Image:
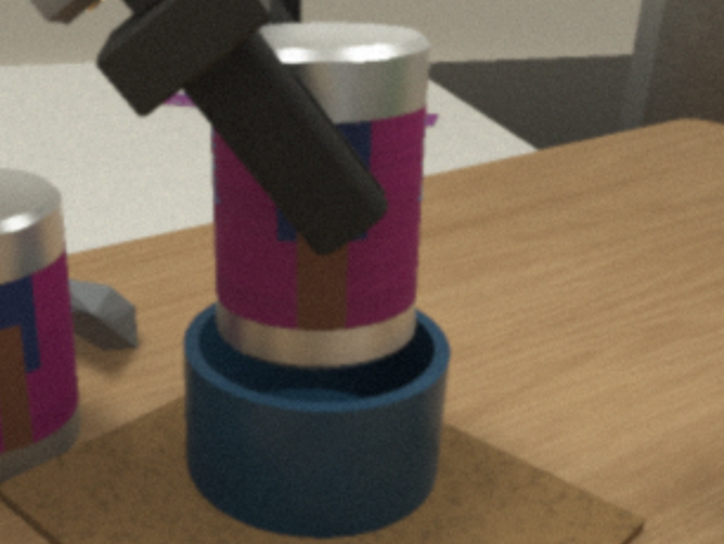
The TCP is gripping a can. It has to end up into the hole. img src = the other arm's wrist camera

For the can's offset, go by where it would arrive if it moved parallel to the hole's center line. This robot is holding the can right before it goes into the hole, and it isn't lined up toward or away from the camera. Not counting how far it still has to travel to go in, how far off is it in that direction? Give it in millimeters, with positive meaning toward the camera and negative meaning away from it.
-3 mm
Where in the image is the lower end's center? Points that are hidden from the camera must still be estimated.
(315, 329)
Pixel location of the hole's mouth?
(315, 339)
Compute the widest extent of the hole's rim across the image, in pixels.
236 px
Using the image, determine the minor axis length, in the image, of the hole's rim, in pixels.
113 px
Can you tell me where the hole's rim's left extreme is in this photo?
(199, 334)
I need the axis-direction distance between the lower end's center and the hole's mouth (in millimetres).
1 mm
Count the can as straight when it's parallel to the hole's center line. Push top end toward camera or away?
toward
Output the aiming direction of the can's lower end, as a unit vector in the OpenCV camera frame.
[0.02, 0.92, 0.38]
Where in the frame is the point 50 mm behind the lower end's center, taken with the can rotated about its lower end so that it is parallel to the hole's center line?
(323, 128)
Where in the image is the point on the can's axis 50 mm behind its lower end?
(317, 124)
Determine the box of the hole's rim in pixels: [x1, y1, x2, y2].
[198, 289, 434, 402]
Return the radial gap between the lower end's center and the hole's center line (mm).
3 mm
